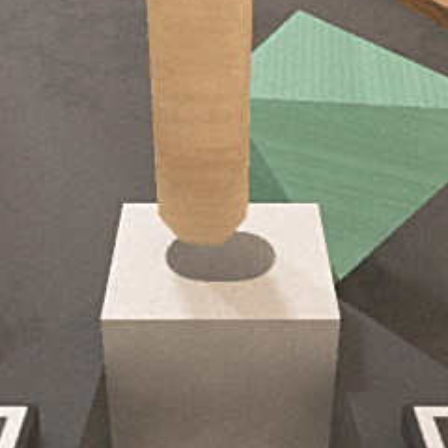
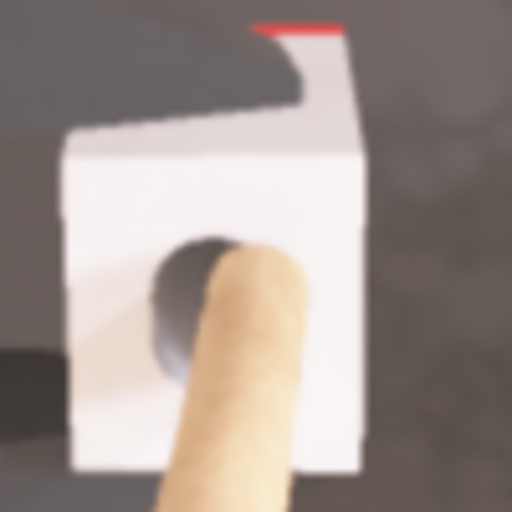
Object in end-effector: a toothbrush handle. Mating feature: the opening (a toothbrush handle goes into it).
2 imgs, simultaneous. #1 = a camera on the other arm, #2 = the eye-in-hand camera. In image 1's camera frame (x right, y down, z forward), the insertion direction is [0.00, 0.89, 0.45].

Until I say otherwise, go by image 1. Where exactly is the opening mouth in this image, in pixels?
(220, 254)
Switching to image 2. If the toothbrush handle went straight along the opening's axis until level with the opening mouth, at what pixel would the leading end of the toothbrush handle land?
(261, 290)
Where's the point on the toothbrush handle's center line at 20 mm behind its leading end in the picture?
(242, 396)
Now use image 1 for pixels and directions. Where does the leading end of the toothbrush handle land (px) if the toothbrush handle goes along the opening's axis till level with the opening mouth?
(203, 237)
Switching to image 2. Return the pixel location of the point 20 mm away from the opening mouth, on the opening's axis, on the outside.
(211, 421)
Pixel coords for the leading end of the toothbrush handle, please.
(261, 293)
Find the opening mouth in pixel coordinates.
(214, 317)
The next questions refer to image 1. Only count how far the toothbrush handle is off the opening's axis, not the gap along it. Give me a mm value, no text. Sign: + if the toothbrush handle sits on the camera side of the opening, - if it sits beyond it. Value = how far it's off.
-4.0
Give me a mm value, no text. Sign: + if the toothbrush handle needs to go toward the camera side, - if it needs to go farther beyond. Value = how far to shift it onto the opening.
4.0
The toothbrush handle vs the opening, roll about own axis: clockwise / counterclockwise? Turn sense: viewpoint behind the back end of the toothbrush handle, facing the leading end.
clockwise
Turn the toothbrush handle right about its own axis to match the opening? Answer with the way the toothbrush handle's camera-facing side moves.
yes
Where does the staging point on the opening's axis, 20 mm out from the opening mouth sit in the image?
(220, 122)
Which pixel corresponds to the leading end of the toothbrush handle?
(203, 233)
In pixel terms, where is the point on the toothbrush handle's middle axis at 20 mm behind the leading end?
(201, 108)
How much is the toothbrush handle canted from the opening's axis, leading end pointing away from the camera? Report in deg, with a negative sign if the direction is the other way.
+4
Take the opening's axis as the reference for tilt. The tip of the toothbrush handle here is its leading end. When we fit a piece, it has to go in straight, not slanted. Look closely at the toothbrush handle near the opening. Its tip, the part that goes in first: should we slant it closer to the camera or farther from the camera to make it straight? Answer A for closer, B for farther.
A
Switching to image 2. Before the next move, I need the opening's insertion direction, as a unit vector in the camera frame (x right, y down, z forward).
[0.09, -0.33, 0.94]
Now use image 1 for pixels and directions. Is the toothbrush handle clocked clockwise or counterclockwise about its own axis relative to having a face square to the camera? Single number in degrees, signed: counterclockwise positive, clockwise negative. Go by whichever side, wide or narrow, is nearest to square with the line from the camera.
-7
